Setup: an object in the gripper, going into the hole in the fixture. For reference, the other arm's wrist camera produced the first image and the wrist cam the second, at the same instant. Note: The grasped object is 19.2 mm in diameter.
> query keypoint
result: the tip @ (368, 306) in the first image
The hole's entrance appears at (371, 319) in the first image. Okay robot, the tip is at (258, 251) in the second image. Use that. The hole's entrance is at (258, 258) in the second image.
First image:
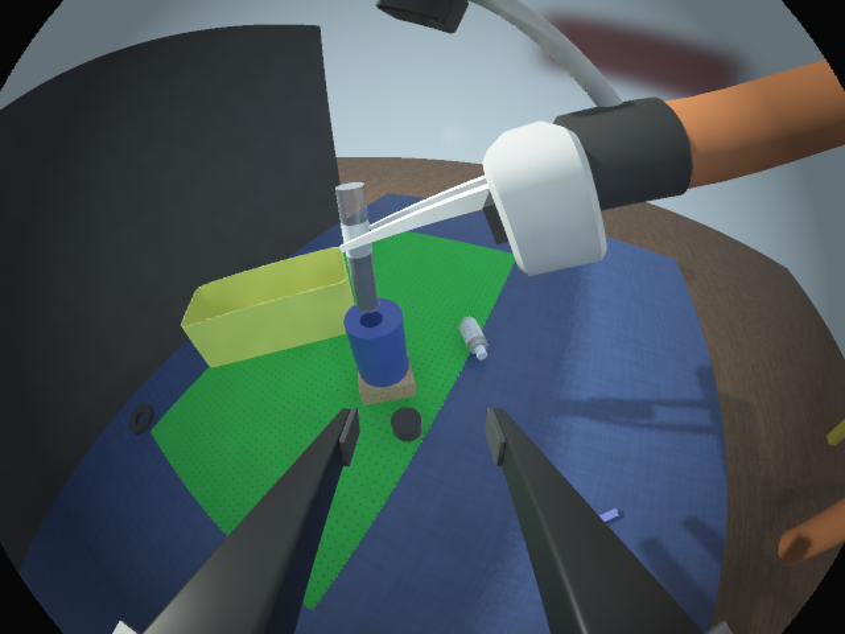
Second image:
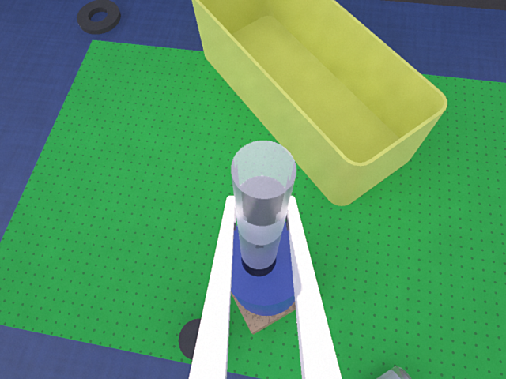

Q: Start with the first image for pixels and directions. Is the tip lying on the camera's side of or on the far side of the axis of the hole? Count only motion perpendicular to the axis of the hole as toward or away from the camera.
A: Far side
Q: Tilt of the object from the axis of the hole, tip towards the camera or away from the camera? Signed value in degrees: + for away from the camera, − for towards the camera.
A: -3
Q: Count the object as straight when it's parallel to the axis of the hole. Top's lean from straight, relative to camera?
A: 3° away from the camera.
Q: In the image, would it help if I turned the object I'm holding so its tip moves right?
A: Yes
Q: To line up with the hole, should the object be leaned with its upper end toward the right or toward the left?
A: Its upper end should be leaned toward the left.
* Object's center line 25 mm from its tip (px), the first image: (363, 280)
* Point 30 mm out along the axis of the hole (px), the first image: (365, 291)
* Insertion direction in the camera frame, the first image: [0.04, 0.74, 0.67]
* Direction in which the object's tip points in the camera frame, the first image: [0.03, 0.77, 0.64]
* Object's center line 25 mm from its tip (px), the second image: (259, 239)
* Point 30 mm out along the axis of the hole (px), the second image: (256, 245)
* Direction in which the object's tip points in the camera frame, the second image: [0.00, 0.40, 0.92]
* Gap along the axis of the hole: 14 mm
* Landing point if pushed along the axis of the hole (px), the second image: (259, 257)
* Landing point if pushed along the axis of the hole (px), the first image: (370, 318)
